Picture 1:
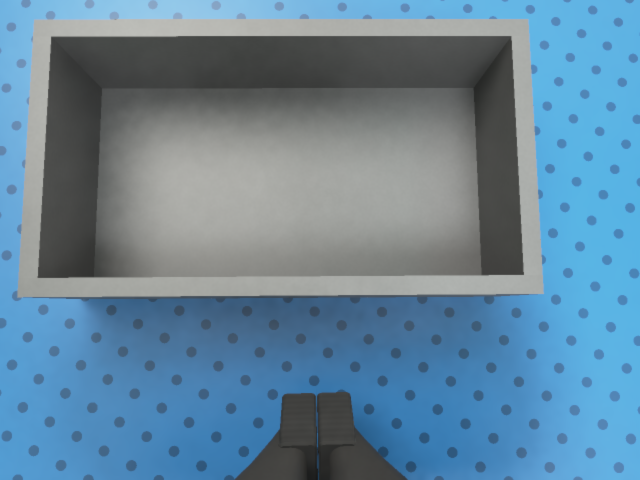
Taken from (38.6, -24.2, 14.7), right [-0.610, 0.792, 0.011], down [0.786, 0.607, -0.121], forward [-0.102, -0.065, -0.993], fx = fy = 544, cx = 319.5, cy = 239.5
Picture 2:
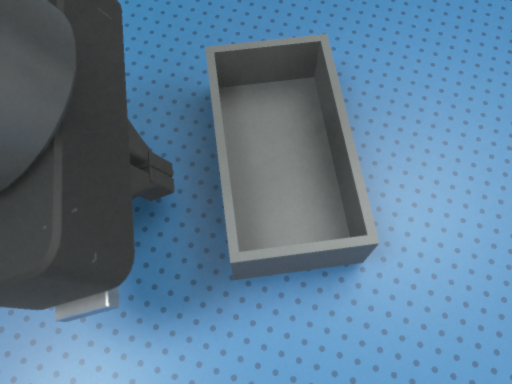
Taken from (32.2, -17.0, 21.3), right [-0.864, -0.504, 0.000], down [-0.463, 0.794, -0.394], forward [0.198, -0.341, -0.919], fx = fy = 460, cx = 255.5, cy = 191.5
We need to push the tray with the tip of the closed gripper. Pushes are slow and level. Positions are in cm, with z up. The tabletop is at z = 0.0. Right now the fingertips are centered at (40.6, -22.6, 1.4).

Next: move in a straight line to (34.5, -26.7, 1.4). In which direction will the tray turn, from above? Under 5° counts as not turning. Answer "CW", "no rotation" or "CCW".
CCW
